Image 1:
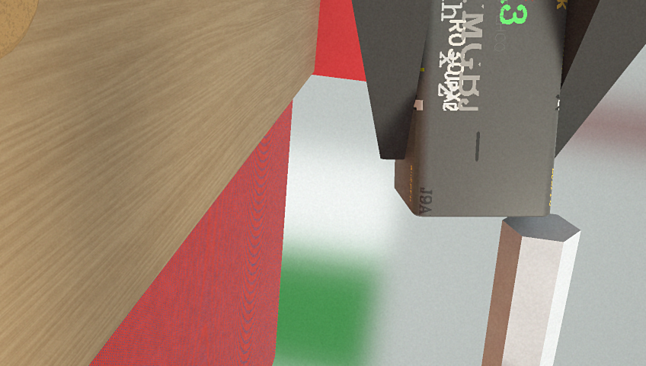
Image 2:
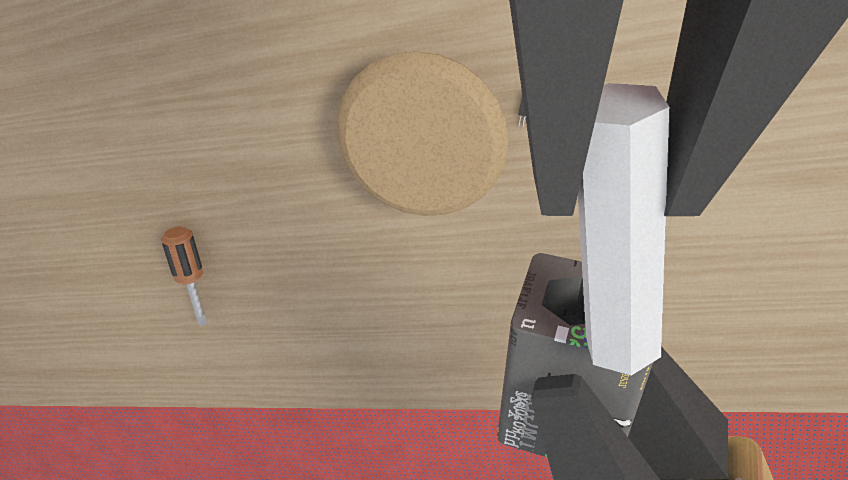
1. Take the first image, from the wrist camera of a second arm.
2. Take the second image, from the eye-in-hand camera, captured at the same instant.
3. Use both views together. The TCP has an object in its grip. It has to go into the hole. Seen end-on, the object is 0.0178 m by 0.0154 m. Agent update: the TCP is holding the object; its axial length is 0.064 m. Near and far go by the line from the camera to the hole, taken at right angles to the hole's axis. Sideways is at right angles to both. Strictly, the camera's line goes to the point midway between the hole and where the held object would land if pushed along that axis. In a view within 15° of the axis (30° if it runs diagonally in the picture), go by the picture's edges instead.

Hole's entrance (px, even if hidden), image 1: (460,197)
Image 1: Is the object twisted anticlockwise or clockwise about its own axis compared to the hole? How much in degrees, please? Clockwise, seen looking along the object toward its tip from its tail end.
Anticlockwise, 18.5 degrees
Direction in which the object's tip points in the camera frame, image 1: [0.00, -0.93, -0.37]
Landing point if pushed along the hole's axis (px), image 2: (619,357)
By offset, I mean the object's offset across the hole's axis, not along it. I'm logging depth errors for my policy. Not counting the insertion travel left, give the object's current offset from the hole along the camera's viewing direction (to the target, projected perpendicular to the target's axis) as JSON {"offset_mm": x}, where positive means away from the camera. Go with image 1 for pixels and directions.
{"offset_mm": -6.7}
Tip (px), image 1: (540,225)
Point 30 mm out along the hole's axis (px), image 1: (455,303)
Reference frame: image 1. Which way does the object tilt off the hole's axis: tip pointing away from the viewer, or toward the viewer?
Toward
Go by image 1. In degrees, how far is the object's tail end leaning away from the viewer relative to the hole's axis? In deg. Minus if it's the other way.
10.6
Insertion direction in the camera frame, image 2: [0.00, 0.76, 0.64]
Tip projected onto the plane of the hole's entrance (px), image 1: (542,209)
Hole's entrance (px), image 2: (576,299)
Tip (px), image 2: (622,346)
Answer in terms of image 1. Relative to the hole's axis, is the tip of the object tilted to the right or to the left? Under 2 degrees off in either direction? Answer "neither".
Right
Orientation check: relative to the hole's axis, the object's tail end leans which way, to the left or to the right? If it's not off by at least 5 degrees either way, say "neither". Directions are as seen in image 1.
neither
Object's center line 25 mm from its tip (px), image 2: (621,266)
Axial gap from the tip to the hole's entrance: 4.0 mm
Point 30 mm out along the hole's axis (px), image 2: (595,209)
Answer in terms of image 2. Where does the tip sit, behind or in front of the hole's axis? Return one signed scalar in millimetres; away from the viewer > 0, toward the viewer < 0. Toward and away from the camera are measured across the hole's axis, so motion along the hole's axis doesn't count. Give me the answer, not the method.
-15.9
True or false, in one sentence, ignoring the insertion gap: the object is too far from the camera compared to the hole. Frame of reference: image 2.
False, it is not too far from the camera.
